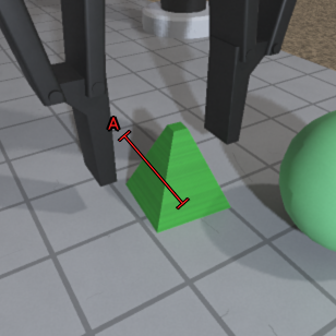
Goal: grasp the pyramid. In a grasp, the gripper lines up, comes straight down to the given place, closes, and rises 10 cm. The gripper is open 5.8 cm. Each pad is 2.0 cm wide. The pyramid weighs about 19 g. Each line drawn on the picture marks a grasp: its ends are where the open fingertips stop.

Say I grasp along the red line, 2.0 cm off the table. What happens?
It's held firmly, and lifts cleanly.
